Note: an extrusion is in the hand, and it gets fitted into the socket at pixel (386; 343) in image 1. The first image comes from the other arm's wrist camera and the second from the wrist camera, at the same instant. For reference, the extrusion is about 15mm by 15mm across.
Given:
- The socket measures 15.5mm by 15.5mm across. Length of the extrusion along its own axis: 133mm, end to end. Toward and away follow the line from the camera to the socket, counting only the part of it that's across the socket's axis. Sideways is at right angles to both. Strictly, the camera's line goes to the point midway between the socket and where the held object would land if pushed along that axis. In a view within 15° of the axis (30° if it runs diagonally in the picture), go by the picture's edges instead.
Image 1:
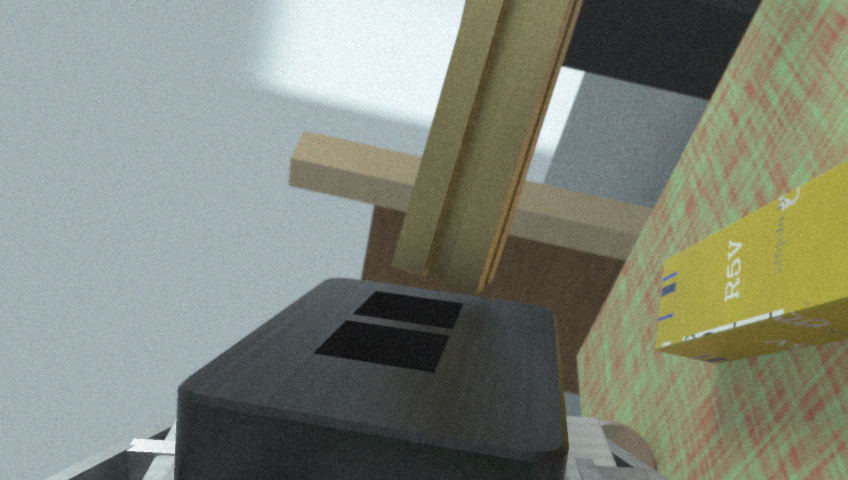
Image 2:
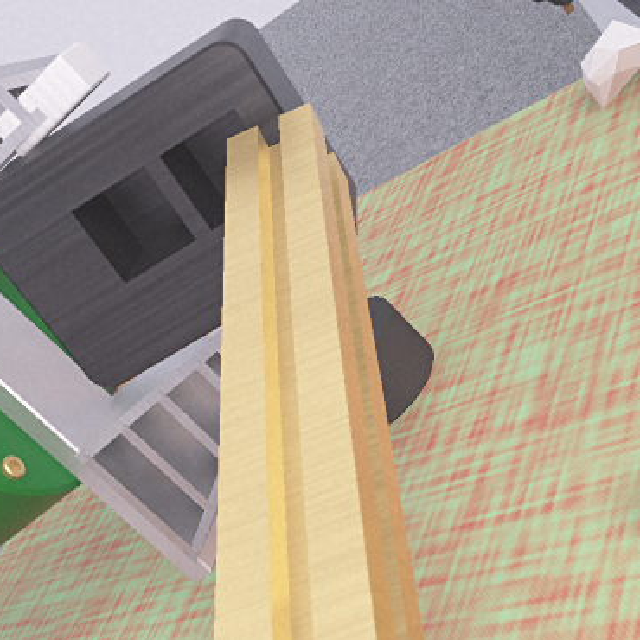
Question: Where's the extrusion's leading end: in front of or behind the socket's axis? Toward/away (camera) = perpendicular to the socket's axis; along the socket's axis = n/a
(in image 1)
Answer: Behind
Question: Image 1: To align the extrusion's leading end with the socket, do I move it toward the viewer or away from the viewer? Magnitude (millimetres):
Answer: Toward, 29 mm
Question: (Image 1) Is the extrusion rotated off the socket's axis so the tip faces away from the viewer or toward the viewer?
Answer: Away
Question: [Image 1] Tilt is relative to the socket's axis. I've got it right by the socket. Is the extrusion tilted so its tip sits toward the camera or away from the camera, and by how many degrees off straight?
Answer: Tip away from the camera, 3°
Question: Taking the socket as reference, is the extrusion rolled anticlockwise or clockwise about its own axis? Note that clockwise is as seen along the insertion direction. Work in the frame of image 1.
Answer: Clockwise
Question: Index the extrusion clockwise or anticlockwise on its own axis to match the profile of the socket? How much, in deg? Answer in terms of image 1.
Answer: Anticlockwise, 8°
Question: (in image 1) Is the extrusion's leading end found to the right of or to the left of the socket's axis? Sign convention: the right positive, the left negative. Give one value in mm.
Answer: 8
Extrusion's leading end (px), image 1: [444, 272]
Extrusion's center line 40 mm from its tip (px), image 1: [513, 44]
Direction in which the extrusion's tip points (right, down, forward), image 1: [-0.27, 0.94, 0.22]
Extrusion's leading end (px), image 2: [287, 159]
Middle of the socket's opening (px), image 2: [134, 225]
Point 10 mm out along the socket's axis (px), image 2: [124, 244]
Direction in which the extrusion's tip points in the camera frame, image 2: [-0.11, -0.58, 0.80]
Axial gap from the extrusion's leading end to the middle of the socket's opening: 4 mm
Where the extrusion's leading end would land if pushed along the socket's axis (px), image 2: [289, 153]
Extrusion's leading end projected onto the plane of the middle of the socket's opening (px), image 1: [442, 294]
